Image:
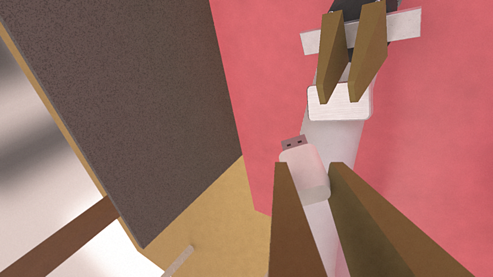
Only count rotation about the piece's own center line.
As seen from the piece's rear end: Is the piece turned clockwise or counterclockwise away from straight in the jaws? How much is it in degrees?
20° counterclockwise

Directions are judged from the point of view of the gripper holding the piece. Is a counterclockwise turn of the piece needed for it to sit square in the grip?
no

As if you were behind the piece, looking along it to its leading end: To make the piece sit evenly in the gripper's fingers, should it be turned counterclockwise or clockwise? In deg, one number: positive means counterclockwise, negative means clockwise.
-20

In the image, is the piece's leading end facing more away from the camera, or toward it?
away
